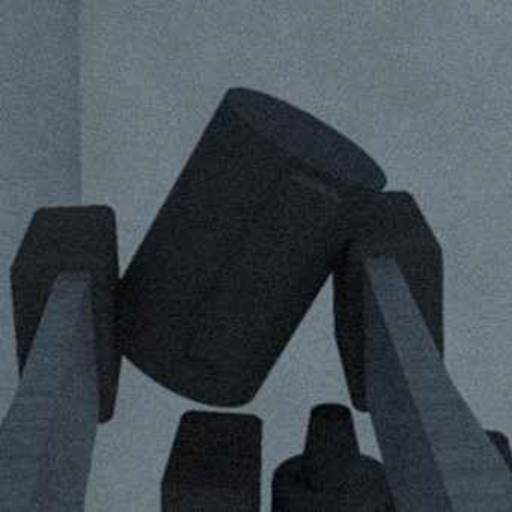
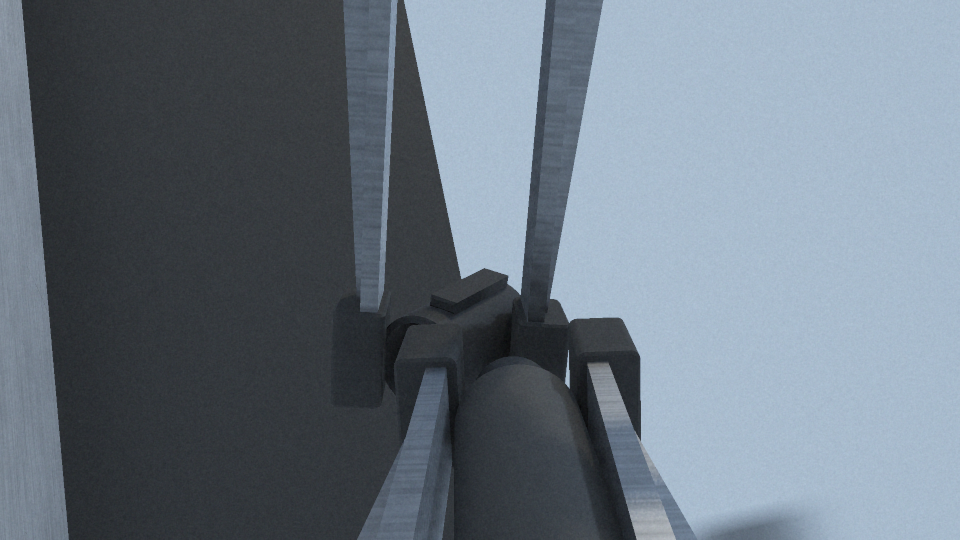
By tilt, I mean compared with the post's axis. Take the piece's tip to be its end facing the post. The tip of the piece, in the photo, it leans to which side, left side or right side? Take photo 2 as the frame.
left
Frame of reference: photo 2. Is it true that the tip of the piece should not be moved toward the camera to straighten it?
No
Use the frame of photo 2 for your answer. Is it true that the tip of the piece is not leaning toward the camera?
Yes
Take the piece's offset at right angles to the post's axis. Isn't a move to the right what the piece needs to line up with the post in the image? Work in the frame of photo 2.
Yes
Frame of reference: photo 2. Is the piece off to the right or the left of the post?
It's off to the left.
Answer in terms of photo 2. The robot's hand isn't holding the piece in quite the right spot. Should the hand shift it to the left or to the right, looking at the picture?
It should shift it to the right.
